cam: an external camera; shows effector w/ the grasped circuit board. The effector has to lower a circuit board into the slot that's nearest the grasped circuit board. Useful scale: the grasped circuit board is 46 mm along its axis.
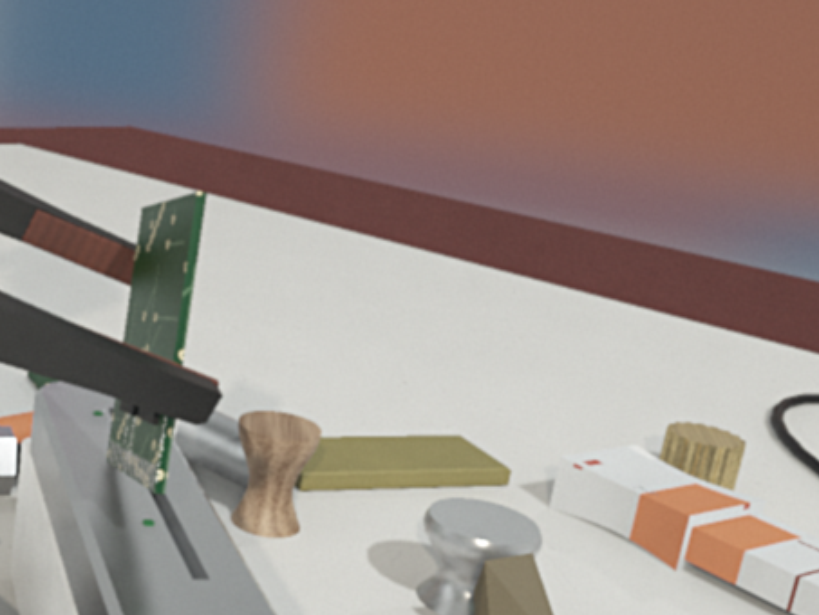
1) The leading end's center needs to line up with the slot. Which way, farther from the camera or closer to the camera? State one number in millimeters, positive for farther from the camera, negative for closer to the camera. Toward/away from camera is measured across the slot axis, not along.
-5.7
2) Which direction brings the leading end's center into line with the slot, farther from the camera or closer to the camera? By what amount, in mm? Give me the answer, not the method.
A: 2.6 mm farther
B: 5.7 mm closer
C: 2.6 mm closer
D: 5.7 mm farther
B
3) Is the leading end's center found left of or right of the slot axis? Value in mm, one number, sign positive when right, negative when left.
-7.4
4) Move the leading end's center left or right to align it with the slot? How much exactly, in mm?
7.4 mm right
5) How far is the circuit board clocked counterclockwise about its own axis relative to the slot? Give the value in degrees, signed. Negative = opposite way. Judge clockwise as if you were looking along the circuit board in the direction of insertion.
0
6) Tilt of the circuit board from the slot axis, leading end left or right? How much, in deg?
1° left
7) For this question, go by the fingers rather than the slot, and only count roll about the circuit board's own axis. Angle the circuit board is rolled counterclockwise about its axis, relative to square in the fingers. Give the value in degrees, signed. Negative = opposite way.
-2
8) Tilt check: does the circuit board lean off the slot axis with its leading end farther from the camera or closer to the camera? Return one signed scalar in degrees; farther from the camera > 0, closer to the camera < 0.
-16
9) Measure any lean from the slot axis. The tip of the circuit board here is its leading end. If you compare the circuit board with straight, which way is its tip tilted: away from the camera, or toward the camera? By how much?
Toward the camera, 16 degrees
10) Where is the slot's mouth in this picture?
(173, 524)
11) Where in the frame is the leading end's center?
(132, 476)
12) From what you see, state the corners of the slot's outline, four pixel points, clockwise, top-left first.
(142, 477), (157, 478), (210, 579), (192, 579)
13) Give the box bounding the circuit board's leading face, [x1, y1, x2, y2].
[106, 461, 164, 494]
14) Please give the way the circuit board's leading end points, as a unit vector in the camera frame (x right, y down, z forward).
[-0.14, 0.99, 0.01]
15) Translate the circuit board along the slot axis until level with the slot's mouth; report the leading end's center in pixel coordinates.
(129, 504)
